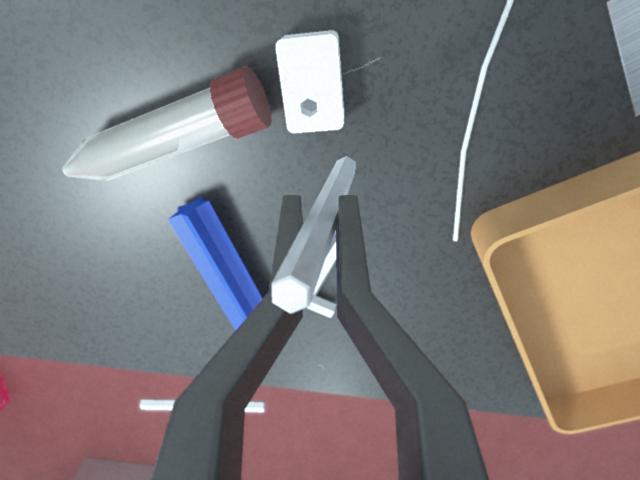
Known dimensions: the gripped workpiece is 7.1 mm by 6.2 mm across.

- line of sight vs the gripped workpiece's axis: 15°
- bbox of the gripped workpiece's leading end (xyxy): [338, 157, 354, 174]
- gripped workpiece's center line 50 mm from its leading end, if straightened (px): [341, 247]

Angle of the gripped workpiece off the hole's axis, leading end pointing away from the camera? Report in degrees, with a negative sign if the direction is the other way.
7

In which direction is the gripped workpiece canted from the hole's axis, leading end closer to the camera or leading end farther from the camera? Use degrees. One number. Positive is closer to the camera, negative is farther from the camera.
-7

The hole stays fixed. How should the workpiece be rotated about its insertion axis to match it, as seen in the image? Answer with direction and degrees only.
counterclockwise 6 degrees

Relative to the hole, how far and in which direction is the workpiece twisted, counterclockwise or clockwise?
It's twisted 6° clockwise.
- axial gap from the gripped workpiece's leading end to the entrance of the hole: 36 mm

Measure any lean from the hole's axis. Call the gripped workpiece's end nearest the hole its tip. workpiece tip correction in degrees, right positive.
-6

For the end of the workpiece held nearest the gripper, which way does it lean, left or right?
left
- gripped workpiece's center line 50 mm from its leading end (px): [322, 220]
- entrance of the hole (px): [308, 107]

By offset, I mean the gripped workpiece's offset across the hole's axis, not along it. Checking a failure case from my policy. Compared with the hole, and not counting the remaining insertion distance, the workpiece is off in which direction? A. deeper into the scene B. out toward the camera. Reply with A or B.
A

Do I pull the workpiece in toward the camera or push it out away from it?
Pull it in toward the camera, 6 mm.
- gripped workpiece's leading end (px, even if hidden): [346, 166]
